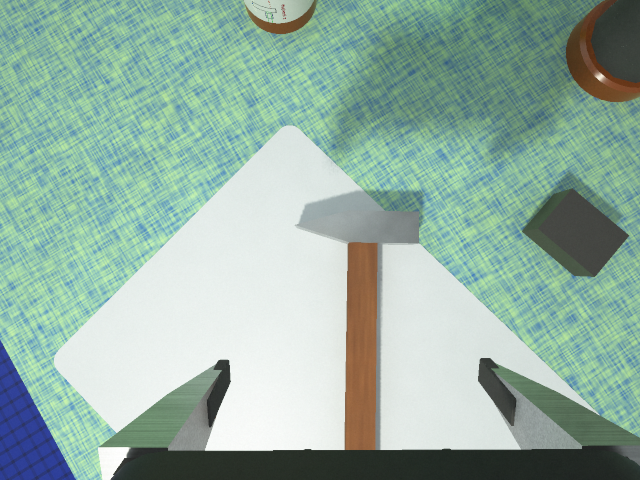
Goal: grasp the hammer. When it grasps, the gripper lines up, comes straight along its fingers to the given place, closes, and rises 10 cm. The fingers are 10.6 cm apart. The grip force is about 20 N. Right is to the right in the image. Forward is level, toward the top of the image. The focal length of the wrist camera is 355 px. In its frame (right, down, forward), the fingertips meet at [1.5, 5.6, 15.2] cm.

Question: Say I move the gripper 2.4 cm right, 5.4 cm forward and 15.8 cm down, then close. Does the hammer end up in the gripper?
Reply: Yes.

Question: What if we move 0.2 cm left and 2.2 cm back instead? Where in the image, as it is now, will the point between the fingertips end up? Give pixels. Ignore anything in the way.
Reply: [348, 422]

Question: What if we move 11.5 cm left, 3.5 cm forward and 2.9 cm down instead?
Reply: [126, 284]

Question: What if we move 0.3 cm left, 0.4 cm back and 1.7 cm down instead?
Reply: [343, 367]

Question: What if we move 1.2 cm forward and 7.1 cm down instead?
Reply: [344, 317]

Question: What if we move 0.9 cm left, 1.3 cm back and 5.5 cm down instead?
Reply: [331, 364]

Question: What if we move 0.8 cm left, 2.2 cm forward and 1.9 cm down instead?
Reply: [334, 313]

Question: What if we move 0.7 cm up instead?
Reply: [355, 375]

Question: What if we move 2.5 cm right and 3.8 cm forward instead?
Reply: [411, 280]
